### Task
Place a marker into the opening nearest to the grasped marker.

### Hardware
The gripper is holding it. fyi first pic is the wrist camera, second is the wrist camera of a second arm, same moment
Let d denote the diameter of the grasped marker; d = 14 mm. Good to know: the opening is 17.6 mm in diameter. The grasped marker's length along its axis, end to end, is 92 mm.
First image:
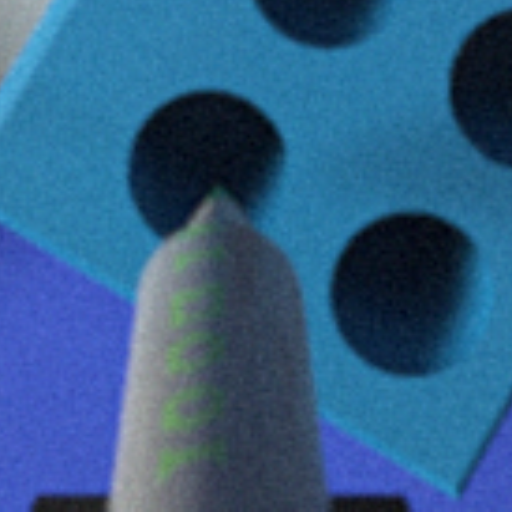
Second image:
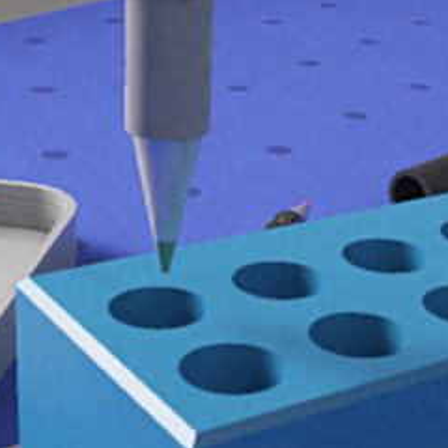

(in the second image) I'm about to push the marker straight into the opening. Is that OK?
Yes. It's lined up and straight, so push it straight in.
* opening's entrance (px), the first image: (208, 171)
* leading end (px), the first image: (220, 195)
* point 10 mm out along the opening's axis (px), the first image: (207, 205)
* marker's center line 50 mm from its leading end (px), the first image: (220, 458)
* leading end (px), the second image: (165, 271)
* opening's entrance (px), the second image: (158, 307)
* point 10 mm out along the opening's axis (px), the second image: (159, 255)
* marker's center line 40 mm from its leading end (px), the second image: (169, 46)
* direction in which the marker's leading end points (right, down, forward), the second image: [-0.07, 0.93, 0.36]
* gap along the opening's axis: 7 mm
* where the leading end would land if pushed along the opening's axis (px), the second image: (164, 309)
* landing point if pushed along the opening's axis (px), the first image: (220, 172)
